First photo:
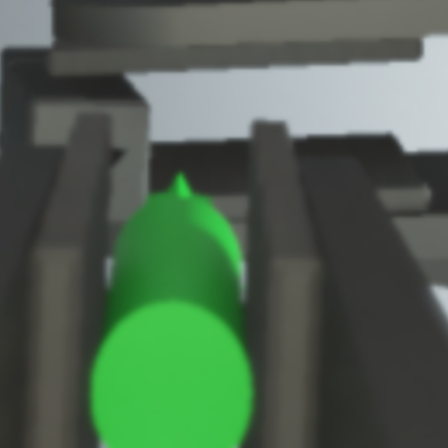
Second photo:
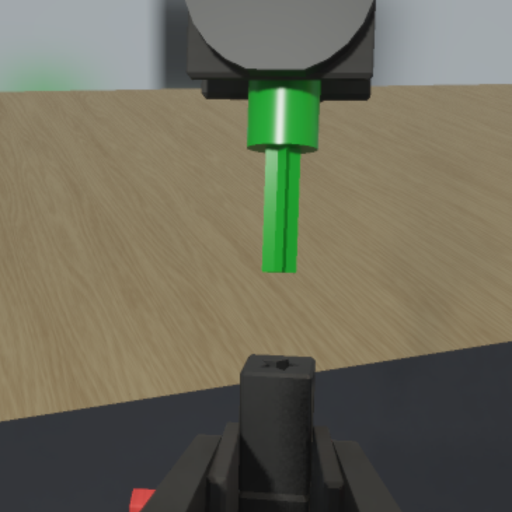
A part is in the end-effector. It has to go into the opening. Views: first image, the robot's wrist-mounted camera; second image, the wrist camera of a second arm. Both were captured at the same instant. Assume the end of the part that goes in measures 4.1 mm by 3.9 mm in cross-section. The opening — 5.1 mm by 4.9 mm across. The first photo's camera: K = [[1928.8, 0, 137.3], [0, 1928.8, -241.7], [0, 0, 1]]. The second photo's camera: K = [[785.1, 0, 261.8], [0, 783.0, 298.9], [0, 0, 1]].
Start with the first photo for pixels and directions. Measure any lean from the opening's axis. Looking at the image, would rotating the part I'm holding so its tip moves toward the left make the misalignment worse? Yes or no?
No

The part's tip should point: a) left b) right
a

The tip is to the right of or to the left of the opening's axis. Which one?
right

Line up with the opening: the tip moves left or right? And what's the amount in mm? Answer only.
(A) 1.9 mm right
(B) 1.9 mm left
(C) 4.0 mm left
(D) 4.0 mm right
C
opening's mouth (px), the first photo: (89, 163)
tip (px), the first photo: (178, 206)
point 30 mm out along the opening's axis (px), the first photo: (164, 285)
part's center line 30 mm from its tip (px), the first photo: (172, 358)
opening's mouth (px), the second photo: (279, 363)
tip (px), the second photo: (277, 272)
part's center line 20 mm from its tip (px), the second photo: (283, 100)
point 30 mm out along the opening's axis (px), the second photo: (284, 117)
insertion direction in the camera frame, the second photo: [-0.02, 0.98, 0.20]
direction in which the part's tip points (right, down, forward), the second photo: [-0.04, 1.00, 0.02]
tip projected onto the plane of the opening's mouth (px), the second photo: (275, 373)
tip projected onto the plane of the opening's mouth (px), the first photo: (146, 164)

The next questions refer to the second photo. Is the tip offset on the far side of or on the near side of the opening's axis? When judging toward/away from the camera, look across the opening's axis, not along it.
near side
